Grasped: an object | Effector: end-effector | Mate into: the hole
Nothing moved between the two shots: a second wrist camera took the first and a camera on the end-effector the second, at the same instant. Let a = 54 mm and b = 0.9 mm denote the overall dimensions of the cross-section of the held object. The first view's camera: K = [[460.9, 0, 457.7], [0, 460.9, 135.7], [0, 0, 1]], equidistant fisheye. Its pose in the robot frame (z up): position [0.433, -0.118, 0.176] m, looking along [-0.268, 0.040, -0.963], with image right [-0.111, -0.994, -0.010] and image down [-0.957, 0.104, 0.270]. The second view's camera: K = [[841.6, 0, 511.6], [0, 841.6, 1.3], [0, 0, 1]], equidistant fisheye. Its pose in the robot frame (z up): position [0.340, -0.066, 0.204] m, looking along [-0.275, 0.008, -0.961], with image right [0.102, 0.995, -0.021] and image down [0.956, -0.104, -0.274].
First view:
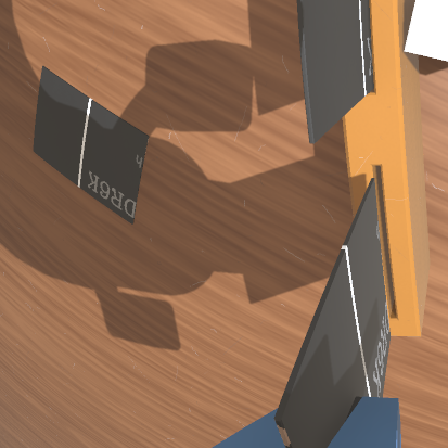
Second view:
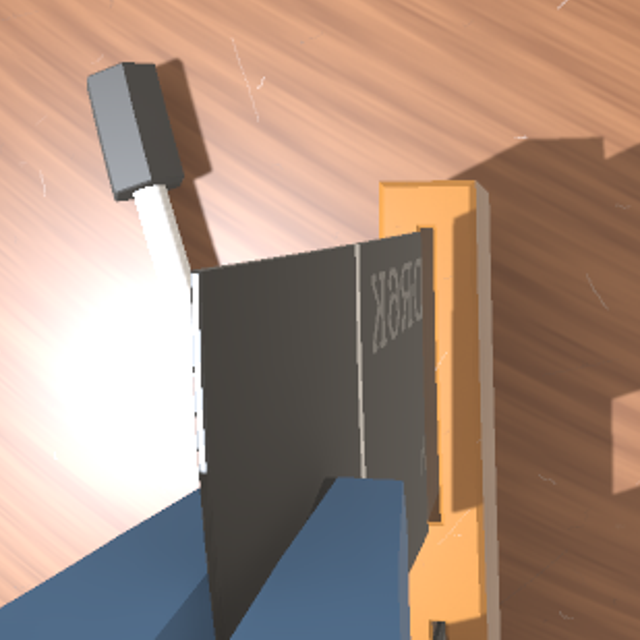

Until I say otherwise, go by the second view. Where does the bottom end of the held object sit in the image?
(421, 387)

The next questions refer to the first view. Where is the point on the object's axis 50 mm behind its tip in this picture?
(355, 380)

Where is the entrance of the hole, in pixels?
(384, 250)

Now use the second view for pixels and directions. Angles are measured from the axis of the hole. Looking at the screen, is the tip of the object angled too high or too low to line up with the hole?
Too high

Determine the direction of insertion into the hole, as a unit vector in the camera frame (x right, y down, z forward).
[0.02, 0.27, 0.96]

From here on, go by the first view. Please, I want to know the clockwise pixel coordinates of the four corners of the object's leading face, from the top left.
(371, 182), (375, 182), (390, 332), (387, 332)

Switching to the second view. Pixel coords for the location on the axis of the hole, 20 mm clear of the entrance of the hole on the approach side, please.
(414, 400)

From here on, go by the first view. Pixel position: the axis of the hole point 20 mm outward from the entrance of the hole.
(373, 285)

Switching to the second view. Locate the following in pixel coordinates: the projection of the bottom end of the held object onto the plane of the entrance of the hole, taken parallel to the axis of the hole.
(427, 379)

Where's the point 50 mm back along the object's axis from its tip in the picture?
(342, 479)

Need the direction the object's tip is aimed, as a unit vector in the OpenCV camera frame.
[0.07, 0.23, 0.97]

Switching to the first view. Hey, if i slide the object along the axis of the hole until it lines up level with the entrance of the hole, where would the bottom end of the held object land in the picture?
(385, 250)

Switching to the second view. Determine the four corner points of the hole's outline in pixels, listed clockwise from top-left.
(419, 227), (432, 227), (440, 522), (427, 522)

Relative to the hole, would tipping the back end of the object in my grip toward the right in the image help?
Yes

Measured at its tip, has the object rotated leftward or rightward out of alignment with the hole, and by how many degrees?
Rightward, 3°

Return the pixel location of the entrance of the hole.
(429, 379)

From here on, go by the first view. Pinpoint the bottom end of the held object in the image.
(381, 264)

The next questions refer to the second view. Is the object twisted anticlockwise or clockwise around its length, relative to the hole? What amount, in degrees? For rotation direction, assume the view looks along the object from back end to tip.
0°
